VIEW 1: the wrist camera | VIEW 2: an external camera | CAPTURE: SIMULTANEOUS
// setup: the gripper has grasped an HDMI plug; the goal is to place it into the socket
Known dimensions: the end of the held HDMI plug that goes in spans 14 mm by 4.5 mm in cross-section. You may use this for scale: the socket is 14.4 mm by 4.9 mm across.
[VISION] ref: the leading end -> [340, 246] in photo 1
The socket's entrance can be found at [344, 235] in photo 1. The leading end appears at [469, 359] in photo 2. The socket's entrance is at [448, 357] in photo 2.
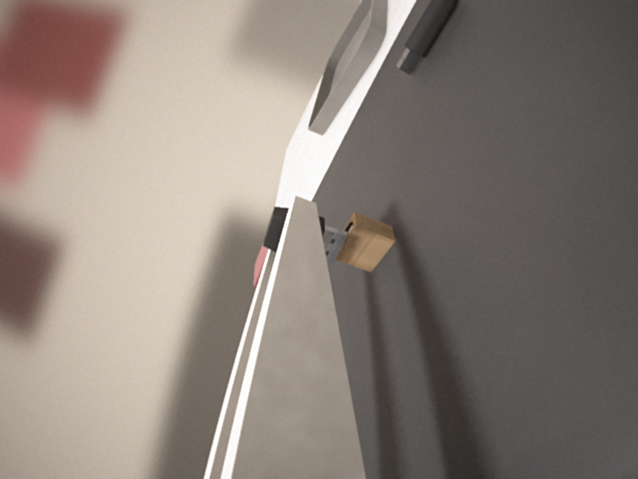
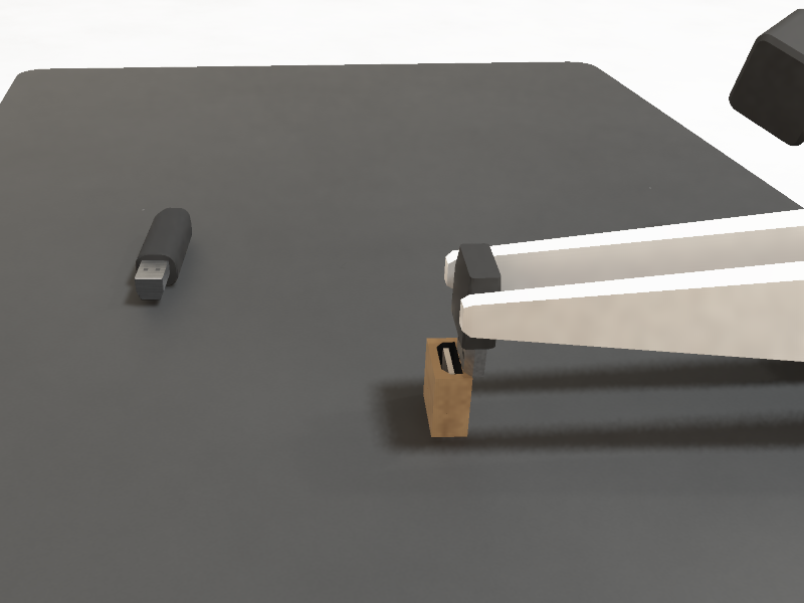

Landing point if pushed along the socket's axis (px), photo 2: [468, 362]
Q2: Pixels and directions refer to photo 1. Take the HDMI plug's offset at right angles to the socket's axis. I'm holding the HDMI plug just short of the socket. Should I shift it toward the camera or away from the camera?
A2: I should shift it away from the camera.
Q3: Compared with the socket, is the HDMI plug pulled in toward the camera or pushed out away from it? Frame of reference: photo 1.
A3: Pulled in
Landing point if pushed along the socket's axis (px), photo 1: [342, 247]
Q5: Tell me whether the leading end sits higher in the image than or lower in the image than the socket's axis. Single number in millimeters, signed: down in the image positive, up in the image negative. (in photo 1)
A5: 4
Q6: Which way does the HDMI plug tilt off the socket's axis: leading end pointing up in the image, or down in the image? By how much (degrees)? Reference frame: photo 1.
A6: Up, 4 deg
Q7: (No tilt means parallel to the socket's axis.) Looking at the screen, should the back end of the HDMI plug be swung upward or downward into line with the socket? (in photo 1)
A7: upward
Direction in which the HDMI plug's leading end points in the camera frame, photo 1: [0.94, 0.26, 0.21]
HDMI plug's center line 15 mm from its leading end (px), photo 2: [474, 308]
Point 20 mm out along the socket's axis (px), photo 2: [454, 284]
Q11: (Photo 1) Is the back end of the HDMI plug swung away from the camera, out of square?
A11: Yes
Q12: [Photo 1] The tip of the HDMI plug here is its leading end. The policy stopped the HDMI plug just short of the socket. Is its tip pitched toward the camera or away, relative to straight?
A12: Its tip is pitched toward the camera.
